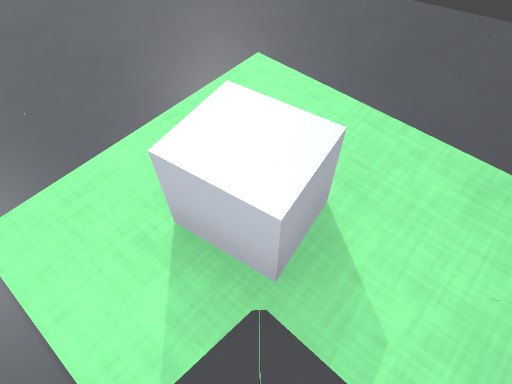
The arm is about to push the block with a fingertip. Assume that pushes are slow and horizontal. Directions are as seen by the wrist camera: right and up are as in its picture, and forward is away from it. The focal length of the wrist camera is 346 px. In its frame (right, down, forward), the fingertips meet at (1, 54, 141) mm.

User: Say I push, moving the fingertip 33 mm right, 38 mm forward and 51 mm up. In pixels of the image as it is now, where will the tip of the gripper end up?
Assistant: (321, 197)

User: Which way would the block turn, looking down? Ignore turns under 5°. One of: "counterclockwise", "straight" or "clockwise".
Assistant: straight

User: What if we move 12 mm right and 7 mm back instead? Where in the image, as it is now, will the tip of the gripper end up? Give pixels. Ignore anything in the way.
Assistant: (290, 331)
